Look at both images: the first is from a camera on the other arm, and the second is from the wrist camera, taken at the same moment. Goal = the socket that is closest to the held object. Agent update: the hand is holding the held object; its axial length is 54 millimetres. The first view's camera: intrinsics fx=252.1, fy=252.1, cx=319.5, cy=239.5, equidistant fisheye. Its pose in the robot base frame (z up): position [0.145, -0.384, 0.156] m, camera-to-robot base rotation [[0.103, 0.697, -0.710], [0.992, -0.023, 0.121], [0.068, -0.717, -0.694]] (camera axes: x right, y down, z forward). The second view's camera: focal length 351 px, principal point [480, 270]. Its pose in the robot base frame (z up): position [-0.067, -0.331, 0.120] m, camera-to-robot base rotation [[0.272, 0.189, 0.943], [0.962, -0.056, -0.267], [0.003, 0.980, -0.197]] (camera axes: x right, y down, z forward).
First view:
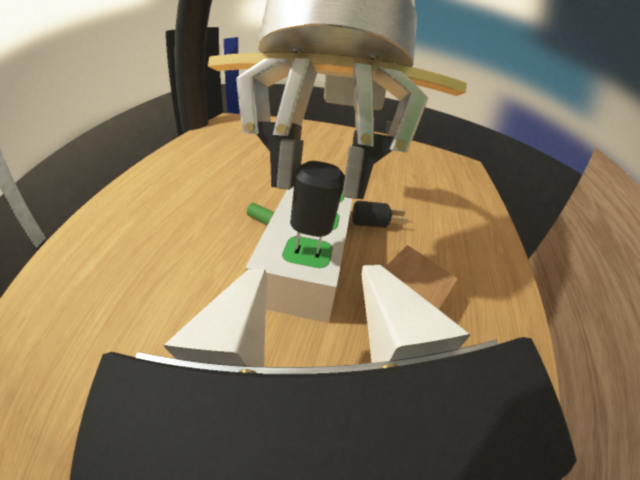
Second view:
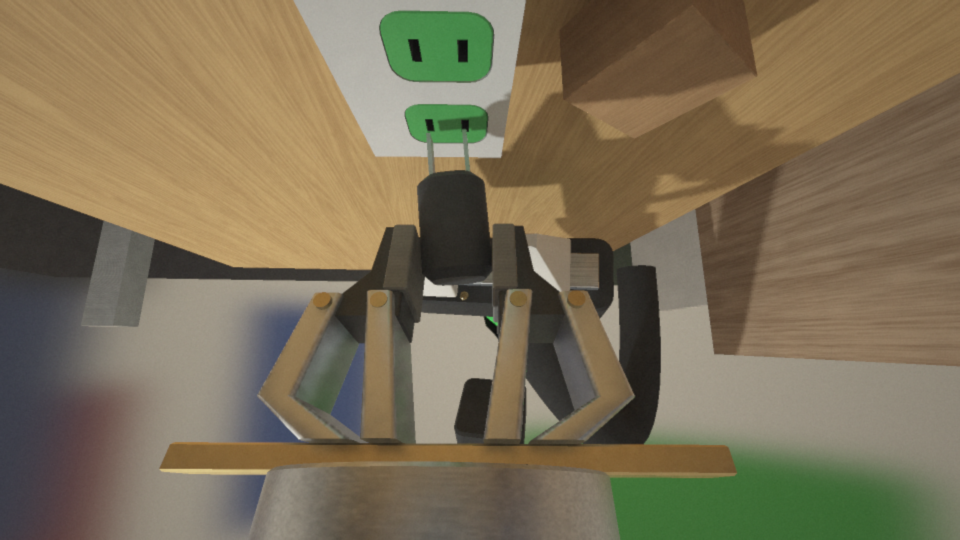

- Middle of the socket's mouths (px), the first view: [307, 251]
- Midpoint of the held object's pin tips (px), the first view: [307, 247]
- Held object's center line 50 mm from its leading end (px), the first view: [320, 175]
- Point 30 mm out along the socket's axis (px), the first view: [309, 212]
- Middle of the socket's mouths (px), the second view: [447, 125]
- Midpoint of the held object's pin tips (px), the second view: [447, 135]
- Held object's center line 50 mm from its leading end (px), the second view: [458, 270]
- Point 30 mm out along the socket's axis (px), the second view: [446, 203]
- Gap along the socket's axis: 3.5 mm
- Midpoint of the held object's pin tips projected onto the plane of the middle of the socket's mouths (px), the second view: [447, 126]
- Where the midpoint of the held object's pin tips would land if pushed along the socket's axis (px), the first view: [307, 251]

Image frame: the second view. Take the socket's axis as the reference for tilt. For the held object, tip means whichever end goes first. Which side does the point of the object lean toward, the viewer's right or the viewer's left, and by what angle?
The viewer's left, 5°

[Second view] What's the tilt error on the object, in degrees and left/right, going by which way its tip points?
5° left
